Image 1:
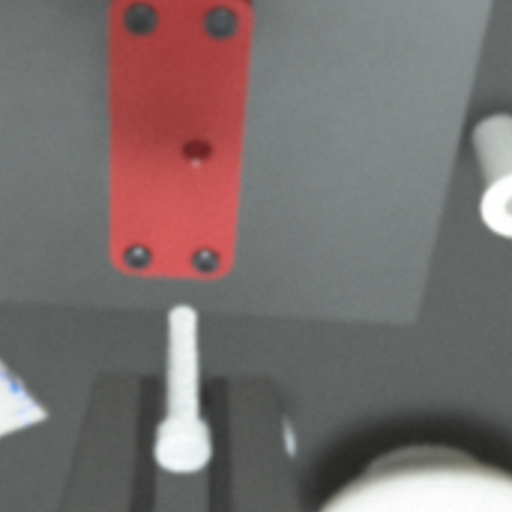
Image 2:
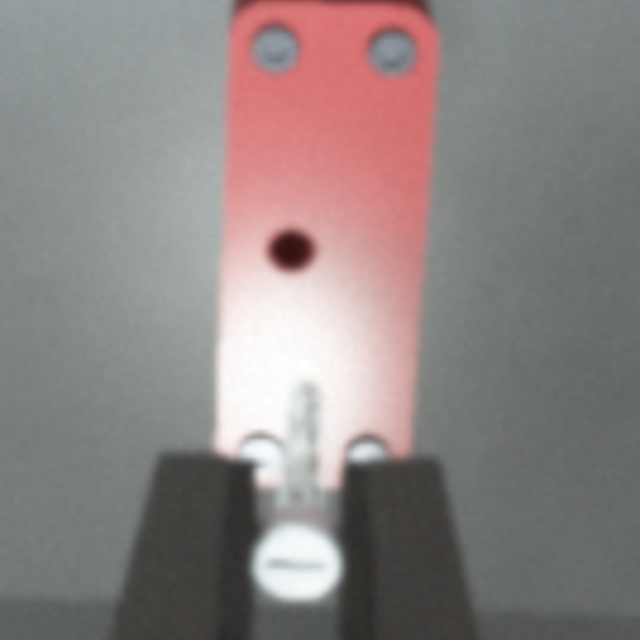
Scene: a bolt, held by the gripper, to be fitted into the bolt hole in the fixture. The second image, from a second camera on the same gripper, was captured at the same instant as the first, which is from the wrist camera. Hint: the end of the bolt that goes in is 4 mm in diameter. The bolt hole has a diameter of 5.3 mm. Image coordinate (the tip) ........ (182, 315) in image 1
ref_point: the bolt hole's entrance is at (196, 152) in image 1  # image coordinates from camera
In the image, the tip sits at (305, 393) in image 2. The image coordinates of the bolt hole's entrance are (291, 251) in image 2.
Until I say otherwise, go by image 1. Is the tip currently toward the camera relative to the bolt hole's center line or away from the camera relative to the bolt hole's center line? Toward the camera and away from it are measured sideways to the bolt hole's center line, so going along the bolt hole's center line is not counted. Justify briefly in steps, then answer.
Image 1: tip at (182, 315), bolt hole at (196, 152)
Image 2: tip at (305, 393), bolt hole at (291, 251)
Let g be the gap along the axis, d the offset away from image 1's camera, and s the offset to the right in image 1
s ≈ -1.2 mm
In image 1 it looks 25.7 mm out along the axis: 0.63 g + 0.77 d = 25.7
In image 2 it looks 14.1 mm out along the axis: 0.5 g - 0.87 d - 0.03 s = 14.1
Solving: g = 35.6 mm, d = 4.3 mm
Answer: away
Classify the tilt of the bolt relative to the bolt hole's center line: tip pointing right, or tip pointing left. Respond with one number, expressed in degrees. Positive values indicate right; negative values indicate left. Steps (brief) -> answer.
Tip at (182, 315)
20 mm back along its center line: (182, 425)
If it were straight, that would be at (176, 425)
The difference has a component of 6.0 px right
At about 7.04 px/mm, that's 6.0 / 7.04 = 0.9 mm
Its back end leans asin(0.9 / 20) = 3° that way, so its tip points left
Answer: -3
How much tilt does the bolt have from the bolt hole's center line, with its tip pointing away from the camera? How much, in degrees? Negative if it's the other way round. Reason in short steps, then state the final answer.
If it were straight, the bolt would be seen about 49° from end-on
It's seen about 48° from end-on
Its back end leans 49 - 48 = 1° toward the camera, so its tip points away from the camera
Answer: 1
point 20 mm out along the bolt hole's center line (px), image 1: (193, 227)
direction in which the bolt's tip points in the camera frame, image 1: [0.00, -0.53, 0.85]
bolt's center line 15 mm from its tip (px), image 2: (300, 491)
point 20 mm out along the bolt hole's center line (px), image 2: (292, 342)
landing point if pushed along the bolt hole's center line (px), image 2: (302, 221)
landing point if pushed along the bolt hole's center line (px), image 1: (189, 169)
